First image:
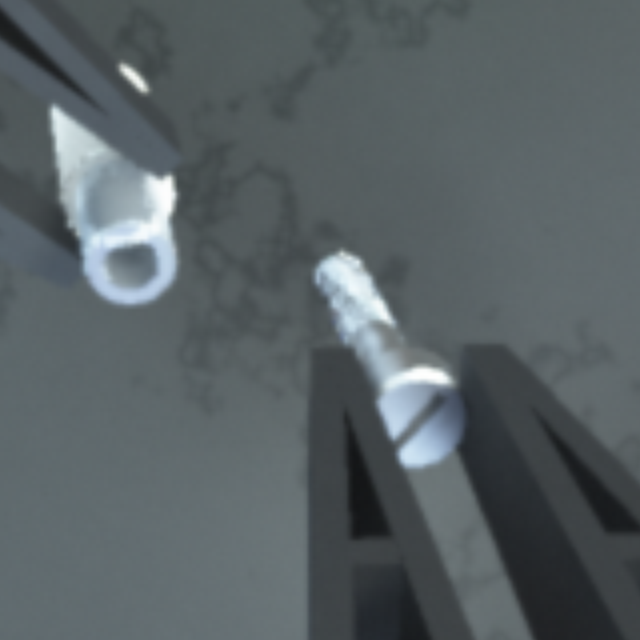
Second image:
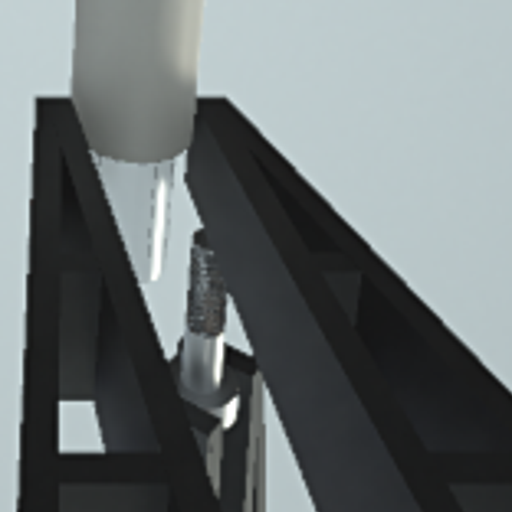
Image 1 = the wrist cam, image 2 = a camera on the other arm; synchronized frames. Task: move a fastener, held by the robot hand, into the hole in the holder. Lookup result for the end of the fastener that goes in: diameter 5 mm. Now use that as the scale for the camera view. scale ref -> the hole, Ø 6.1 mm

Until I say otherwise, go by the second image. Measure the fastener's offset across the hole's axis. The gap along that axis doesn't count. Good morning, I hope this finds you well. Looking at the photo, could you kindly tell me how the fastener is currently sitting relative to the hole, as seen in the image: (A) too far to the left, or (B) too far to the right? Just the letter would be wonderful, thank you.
B

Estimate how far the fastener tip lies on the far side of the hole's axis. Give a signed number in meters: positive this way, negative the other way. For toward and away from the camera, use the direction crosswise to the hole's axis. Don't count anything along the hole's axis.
0.0178

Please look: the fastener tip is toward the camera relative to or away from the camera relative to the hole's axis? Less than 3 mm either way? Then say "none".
Away

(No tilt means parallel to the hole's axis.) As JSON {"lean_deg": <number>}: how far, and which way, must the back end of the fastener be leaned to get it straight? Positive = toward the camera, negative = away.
{"lean_deg": 2}
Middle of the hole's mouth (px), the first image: [131, 265]
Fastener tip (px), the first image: [339, 275]
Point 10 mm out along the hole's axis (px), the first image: [140, 312]
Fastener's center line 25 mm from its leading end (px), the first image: [413, 415]
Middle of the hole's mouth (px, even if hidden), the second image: [120, 258]
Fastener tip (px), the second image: [212, 239]
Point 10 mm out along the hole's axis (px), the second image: [114, 332]
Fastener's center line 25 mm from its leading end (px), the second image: [198, 398]
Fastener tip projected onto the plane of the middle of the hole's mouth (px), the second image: [218, 180]
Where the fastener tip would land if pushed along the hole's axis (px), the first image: [322, 237]
